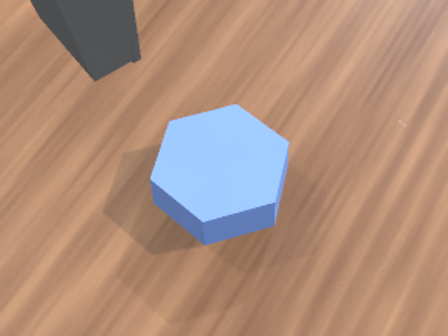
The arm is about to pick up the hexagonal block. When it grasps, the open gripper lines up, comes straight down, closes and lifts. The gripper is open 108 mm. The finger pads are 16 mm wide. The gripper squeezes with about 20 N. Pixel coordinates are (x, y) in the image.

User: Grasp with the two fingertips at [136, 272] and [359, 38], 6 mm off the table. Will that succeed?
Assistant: Yes.
